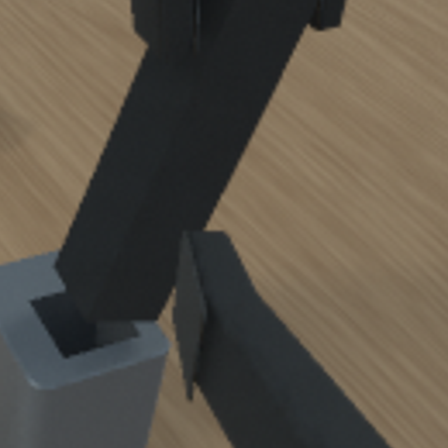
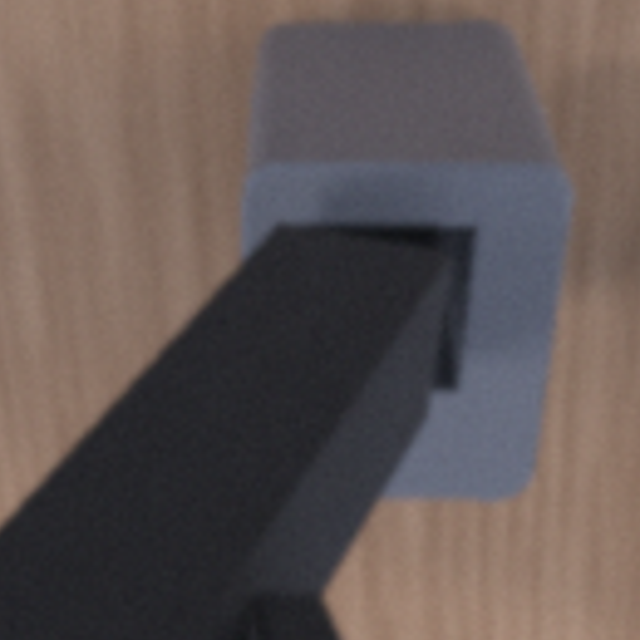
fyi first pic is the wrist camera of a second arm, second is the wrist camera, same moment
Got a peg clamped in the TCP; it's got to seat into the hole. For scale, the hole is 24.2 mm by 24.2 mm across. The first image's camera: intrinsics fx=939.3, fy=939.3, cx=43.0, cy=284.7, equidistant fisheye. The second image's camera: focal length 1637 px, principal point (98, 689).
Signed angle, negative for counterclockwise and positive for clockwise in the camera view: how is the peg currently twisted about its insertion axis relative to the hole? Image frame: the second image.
3°
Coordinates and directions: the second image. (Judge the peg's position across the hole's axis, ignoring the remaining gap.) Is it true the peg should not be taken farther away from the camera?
No
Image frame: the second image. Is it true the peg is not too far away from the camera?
Yes
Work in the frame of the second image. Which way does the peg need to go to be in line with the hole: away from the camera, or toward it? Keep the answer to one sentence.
It needs to go away from the camera.
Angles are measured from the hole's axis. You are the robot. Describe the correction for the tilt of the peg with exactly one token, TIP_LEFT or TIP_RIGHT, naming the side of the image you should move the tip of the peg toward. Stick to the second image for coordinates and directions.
TIP_LEFT
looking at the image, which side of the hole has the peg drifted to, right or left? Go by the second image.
left
